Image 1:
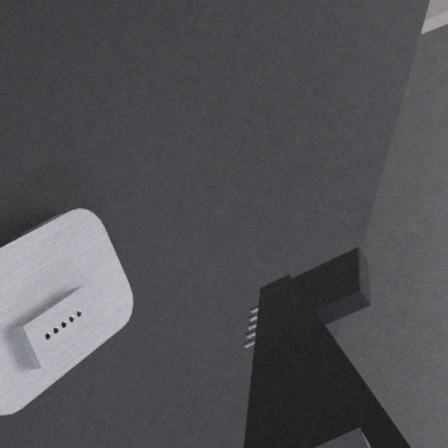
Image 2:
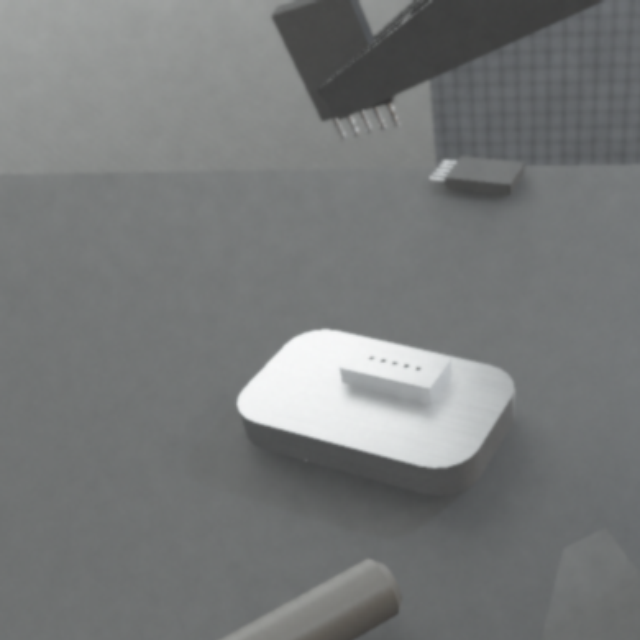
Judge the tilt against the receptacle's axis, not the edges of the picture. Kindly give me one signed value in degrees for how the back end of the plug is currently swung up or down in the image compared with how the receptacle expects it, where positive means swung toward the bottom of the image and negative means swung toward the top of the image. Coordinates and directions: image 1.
-14°
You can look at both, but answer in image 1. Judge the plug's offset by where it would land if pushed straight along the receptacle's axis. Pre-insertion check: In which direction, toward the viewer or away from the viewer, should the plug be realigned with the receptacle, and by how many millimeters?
Toward the viewer, 9.4 mm
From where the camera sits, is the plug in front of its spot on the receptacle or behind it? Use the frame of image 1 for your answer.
behind
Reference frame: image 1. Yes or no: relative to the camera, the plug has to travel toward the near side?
Yes
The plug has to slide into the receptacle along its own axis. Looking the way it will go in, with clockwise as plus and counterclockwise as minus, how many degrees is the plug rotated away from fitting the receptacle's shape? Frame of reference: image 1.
-14°
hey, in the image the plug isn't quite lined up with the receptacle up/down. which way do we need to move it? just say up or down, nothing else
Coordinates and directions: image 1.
up
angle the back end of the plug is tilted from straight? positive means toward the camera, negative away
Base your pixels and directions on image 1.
-9°
